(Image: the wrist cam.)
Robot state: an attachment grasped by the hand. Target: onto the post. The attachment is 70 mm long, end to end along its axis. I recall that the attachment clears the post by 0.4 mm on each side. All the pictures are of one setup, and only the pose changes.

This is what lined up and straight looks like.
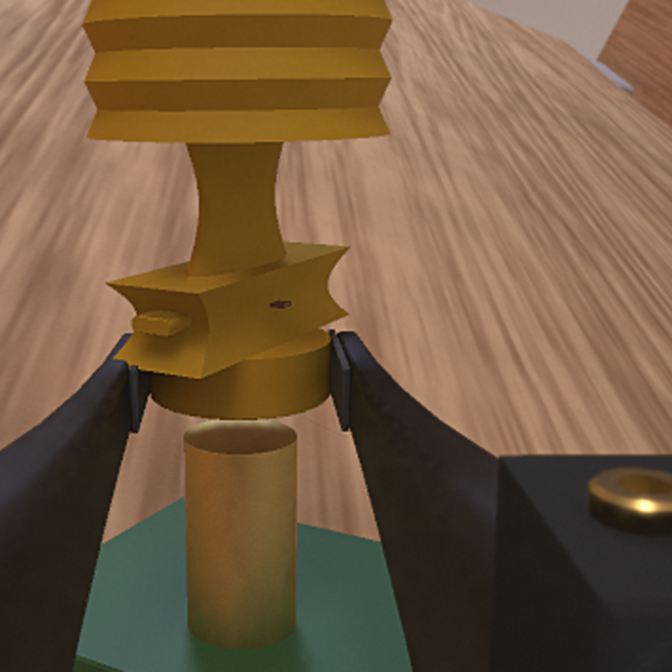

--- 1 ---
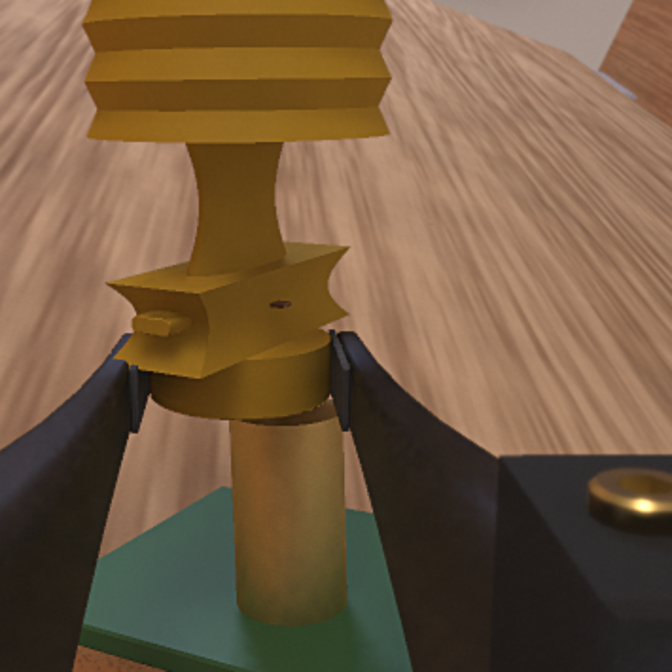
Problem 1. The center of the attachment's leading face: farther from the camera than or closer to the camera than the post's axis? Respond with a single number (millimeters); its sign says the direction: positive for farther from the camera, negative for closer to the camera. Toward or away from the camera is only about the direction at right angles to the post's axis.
+0.2

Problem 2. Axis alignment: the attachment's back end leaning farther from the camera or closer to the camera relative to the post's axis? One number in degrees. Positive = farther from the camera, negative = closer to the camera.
-1

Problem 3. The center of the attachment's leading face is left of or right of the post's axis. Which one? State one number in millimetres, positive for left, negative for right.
+6.5

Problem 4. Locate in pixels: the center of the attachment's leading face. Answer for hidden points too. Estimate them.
[240, 393]

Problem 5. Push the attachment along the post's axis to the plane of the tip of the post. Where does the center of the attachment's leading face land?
[240, 410]

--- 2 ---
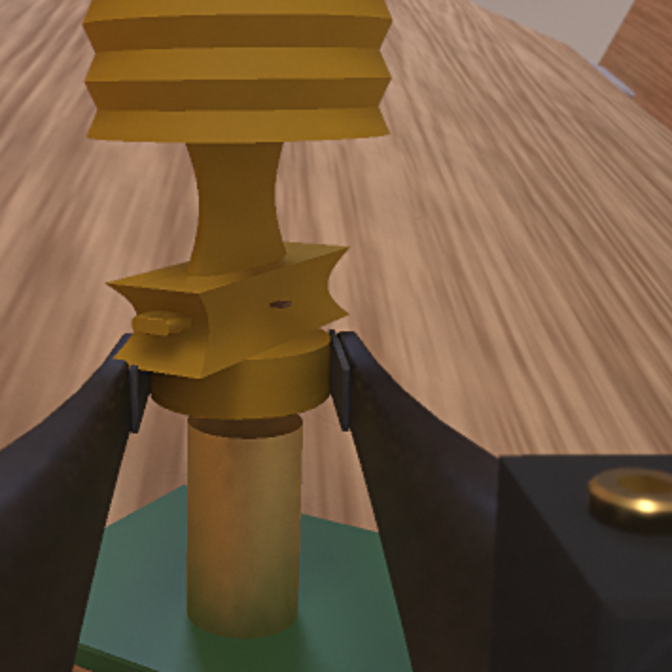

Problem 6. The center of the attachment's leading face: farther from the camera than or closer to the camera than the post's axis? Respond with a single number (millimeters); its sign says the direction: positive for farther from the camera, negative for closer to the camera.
+2.6

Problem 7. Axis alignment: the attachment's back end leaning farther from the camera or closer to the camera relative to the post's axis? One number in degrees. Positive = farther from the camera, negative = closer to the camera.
0

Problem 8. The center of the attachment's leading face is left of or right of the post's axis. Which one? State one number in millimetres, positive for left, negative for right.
+0.8

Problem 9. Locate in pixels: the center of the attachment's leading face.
[240, 393]

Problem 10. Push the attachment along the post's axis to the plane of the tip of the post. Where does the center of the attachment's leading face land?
[239, 414]

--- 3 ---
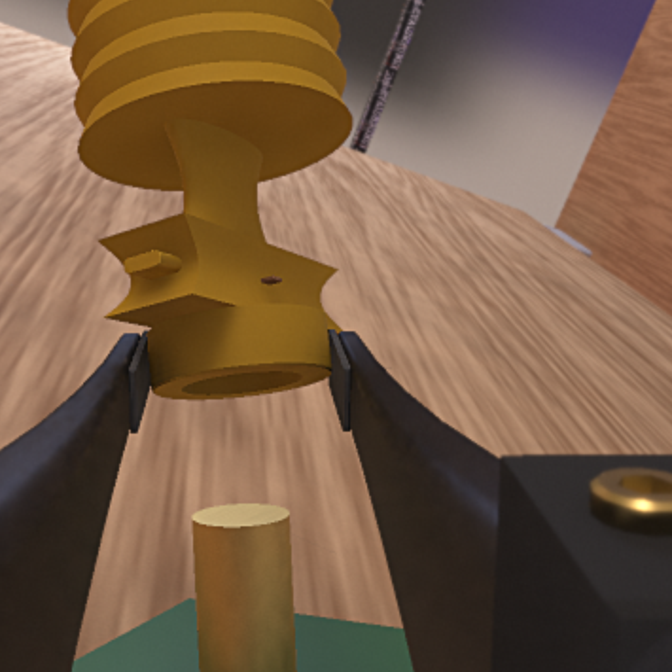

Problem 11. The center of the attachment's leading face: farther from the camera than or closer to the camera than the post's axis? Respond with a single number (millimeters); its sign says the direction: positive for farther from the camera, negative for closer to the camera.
-26.8

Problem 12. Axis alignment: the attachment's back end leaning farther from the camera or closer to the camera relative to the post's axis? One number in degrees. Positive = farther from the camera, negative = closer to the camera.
+16

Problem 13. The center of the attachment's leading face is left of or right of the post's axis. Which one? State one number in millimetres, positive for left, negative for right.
-1.2

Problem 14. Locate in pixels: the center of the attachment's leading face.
[242, 383]

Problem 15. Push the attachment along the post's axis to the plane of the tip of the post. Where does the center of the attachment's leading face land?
[250, 557]

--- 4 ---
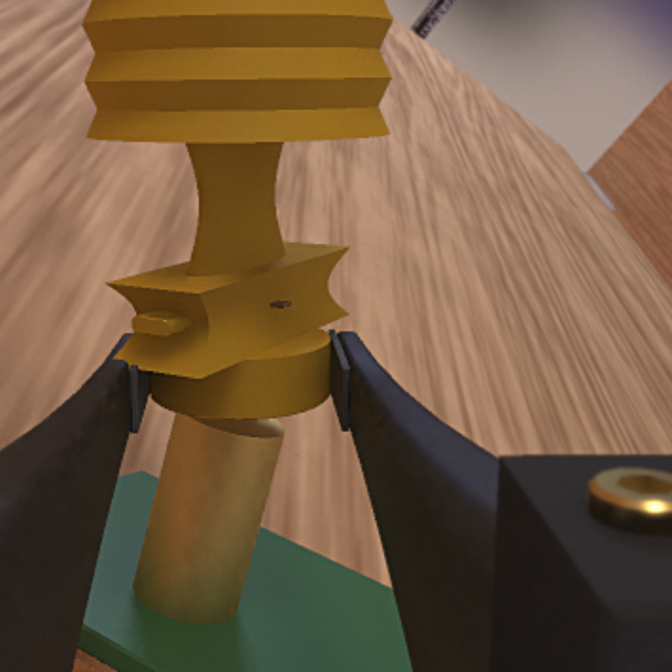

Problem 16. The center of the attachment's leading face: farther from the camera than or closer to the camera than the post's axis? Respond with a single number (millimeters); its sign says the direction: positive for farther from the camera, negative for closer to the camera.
-3.5

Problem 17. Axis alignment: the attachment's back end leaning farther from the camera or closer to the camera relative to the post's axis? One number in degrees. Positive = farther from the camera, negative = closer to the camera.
-2

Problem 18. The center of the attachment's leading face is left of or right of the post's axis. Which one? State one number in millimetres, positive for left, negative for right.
-0.3

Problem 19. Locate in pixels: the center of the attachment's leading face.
[240, 393]

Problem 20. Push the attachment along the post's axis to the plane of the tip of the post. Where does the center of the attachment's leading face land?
[232, 423]

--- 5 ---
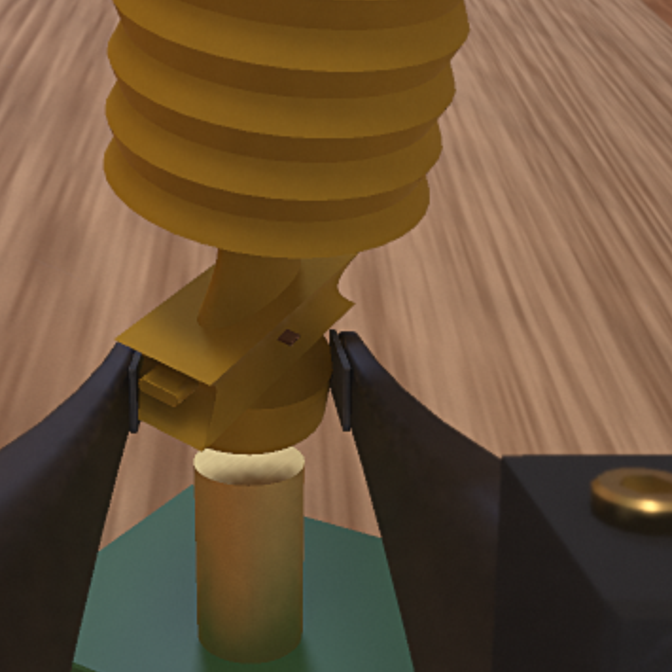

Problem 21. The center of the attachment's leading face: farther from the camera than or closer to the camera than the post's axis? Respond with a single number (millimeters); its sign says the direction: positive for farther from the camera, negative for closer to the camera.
+0.4

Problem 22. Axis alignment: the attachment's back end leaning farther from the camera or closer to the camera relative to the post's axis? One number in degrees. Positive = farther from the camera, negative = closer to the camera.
-17

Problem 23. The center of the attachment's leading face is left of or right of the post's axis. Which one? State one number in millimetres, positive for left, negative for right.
+1.7

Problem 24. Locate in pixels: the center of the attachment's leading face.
[237, 395]

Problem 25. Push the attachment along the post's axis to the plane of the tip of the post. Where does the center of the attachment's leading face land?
[237, 459]

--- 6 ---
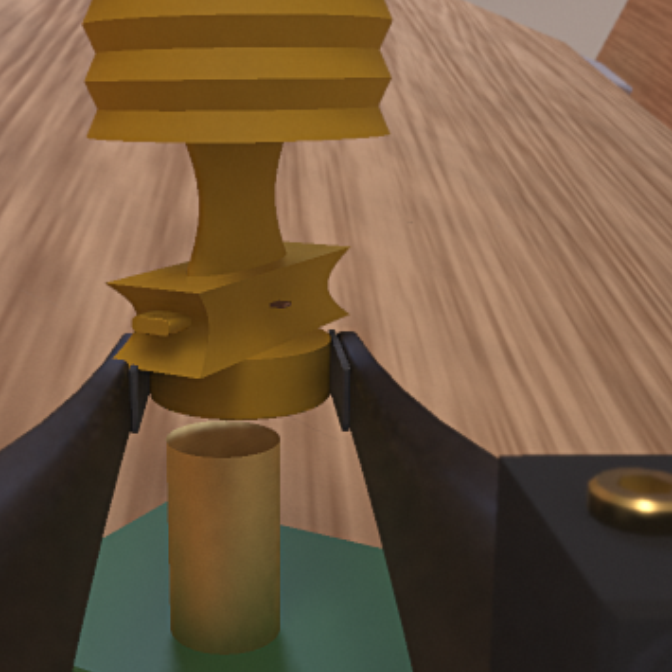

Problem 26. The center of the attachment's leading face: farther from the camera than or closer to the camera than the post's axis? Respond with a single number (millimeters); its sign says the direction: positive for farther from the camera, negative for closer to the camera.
+1.5

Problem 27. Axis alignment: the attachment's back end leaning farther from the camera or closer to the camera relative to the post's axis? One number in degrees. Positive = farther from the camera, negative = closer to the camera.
0

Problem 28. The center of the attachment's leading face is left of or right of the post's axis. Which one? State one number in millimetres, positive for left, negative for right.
-2.5

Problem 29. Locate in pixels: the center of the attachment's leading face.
[240, 393]

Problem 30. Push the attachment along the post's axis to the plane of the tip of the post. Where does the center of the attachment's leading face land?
[240, 434]
